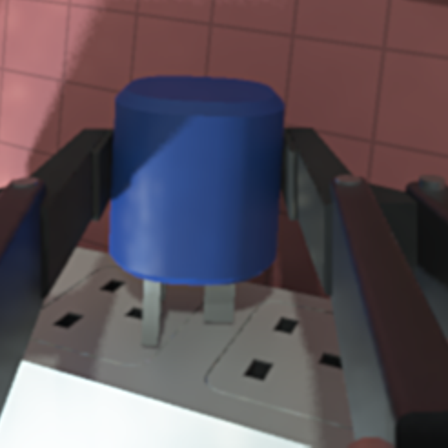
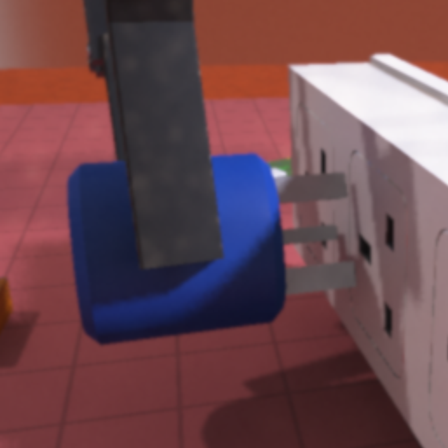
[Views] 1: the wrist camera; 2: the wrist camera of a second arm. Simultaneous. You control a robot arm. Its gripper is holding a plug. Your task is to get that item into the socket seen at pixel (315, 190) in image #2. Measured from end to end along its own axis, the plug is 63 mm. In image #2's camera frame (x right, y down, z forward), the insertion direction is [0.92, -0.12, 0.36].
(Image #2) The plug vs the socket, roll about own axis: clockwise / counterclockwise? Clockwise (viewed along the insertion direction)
Counterclockwise
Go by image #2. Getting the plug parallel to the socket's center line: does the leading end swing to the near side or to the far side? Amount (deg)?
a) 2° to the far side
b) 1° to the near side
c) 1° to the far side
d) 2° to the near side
a
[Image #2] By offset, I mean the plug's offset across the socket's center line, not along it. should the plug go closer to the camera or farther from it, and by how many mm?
farther from the camera, 31 mm
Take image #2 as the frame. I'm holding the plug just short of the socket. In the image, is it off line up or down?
down
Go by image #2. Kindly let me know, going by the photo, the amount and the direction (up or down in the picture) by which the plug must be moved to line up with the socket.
Up, 12 mm
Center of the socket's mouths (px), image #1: (309, 354)
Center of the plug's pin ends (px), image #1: (190, 317)
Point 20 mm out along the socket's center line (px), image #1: (311, 276)
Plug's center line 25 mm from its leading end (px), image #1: (194, 227)
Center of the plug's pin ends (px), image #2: (340, 231)
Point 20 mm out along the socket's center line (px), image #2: (247, 196)
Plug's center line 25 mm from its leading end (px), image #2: (243, 240)
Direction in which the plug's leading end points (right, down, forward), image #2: [0.94, -0.10, 0.33]
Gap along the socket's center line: 2 mm
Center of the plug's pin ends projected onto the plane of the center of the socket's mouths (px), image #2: (348, 230)
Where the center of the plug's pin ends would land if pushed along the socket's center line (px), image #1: (190, 325)
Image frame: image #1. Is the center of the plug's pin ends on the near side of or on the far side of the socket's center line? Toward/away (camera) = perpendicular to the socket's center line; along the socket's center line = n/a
Far side
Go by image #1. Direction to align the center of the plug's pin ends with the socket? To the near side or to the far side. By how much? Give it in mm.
12 mm to the near side
